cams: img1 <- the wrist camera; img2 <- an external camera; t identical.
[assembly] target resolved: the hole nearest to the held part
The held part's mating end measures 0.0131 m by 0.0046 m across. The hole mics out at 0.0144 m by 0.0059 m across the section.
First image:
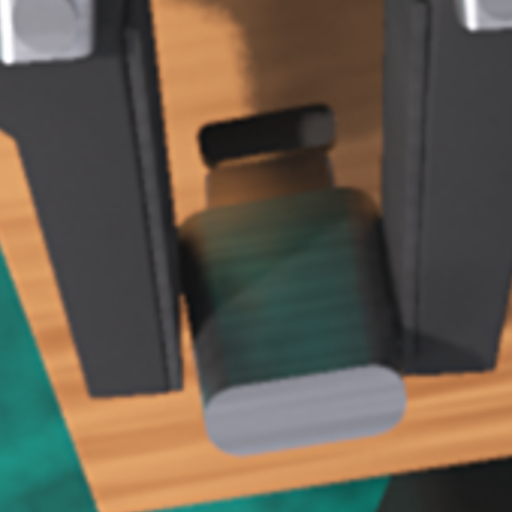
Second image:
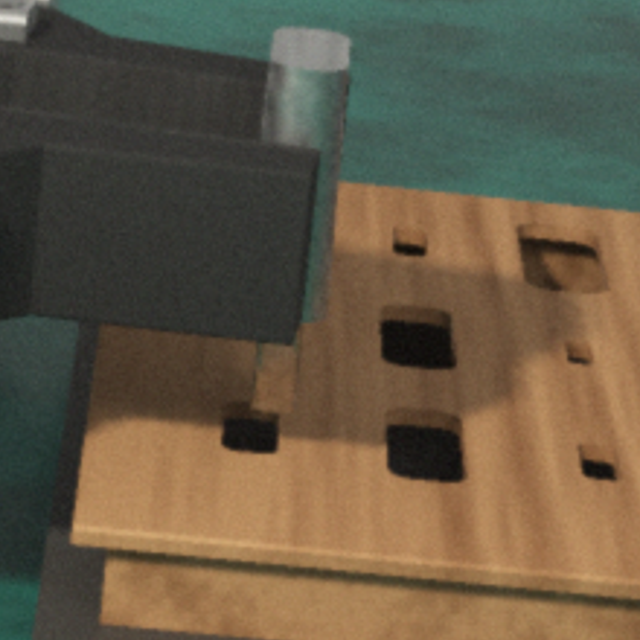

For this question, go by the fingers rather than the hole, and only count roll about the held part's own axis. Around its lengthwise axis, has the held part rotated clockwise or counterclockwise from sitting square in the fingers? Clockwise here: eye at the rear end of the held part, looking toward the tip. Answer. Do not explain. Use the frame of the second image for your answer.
counterclockwise
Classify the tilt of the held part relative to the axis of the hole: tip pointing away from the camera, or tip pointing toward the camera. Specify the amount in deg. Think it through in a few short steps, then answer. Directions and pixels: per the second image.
Tip at (274, 392)
30 mm back along its center line: (304, 111)
If it were straight, that would be at (304, 114)
The difference has a component of 3.1 px away from the camera
At about 2.89 px/mm, that's 3.1 / 2.89 = 1.1 mm
Its rear end leans asin(1.1 / 30) = 2° that way, so its tip points toward the camera
Final answer: toward, 2°
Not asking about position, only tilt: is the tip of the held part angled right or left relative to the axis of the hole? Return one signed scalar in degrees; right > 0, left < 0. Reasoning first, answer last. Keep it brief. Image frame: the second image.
Tip at (274, 392)
30 mm back along its center line: (304, 111)
If it were straight, that would be at (304, 114)
The difference has a component of 1.0 px left
At about 9.96 px/mm, that's 1.0 / 9.96 = 0.1 mm
Its rear end leans asin(0.1 / 30) = 0° that way
Final answer: 0
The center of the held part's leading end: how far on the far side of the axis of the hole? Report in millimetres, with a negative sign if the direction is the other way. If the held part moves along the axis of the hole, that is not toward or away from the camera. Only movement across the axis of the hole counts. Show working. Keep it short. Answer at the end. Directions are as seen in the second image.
The second image: tip at (274, 392), hole at (250, 427)
The first image: tip at (268, 177), hole at (267, 138)
Let g be the gap along the axis, d the offset away from the second image's camera, and s the offset to the right in the second image
s ≈ 2.0 mm
In the second image it looks 3.8 mm out along the axis: 0.93 g + 0.36 d = 3.8
In the first image it looks -0.2 mm across the axis (right is positive): 1.0 d + 0.05 s = -0.2
Solving: g = 4.2 mm, d = -0.3 mm
Final answer: -0.3
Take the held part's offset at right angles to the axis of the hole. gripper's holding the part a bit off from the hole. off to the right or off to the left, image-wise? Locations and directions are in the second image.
to the right
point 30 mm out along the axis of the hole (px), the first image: (283, 317)
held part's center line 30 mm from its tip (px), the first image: (297, 363)
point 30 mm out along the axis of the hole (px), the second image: (280, 151)
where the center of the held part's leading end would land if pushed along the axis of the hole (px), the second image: (269, 430)
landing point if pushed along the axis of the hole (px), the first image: (266, 155)
